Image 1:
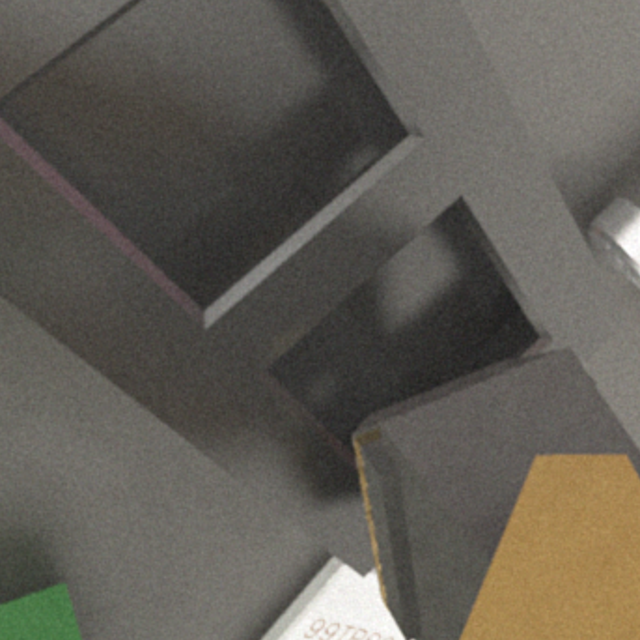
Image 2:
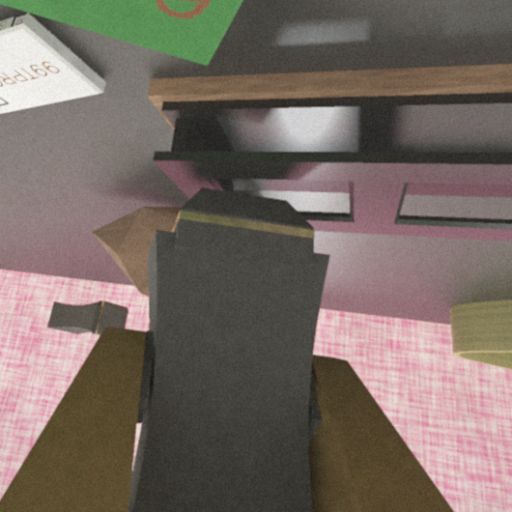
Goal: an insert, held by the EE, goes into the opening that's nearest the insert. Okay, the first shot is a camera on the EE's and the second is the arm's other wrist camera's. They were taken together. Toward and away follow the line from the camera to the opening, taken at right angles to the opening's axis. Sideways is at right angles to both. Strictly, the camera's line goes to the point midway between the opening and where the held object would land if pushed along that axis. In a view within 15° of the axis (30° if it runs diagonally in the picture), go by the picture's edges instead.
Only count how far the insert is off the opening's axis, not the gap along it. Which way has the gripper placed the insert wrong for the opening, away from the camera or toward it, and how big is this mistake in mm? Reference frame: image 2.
Toward the camera, 3 mm.
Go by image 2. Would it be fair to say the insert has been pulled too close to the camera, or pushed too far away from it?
pulled
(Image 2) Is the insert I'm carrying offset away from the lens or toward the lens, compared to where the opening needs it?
It's offset toward the lens.
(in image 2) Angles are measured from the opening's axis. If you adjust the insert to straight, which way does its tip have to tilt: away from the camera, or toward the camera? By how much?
Toward the camera, 5 degrees
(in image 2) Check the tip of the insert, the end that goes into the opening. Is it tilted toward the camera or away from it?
Away from it
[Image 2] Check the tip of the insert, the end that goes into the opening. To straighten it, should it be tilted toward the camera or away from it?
Toward the camera
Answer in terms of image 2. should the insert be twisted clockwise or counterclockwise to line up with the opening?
counterclockwise
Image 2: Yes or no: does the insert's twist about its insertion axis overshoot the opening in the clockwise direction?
Yes
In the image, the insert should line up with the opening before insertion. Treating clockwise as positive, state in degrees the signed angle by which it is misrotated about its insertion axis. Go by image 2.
+25°
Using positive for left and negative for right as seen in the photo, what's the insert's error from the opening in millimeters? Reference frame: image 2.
+11 mm
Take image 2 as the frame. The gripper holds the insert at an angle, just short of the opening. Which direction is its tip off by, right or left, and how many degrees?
Left, 2 degrees
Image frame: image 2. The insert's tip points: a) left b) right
a
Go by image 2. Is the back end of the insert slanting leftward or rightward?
It slants rightward.
